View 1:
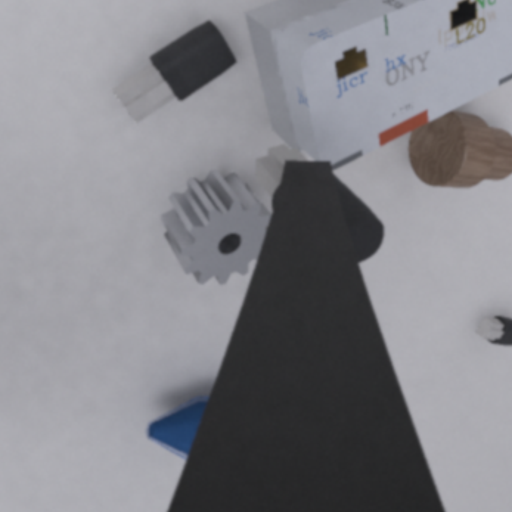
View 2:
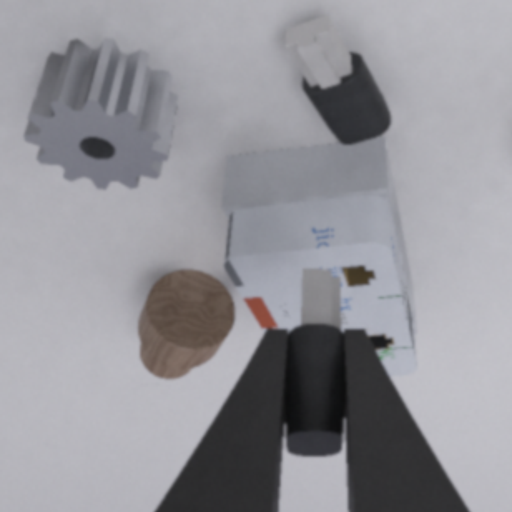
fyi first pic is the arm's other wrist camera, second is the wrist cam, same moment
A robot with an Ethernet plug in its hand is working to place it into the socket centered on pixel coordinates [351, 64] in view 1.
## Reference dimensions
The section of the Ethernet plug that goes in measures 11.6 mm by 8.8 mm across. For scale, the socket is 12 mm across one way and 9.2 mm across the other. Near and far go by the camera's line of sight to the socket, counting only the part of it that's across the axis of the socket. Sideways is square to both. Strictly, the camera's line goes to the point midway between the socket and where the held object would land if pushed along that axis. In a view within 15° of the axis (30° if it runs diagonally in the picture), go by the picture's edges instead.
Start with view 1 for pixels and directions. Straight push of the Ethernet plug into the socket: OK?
Not yet. Roll the Ethernet plug 12° counterclockwise, as seen from its back end. Shift the Ethernet plug 36.3 mm up in the image and 19.1 mm away from the camera. Then push it straight in.
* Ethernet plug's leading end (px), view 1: (275, 163)
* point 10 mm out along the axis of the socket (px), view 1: (369, 76)
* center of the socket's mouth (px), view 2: (356, 276)
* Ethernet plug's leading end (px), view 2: (316, 281)
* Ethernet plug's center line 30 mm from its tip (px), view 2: (315, 406)
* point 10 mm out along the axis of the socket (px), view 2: (356, 306)
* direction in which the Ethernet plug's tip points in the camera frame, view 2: [-0.02, -0.83, 0.56]
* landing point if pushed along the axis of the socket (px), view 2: (318, 196)
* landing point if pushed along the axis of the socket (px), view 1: (238, 123)
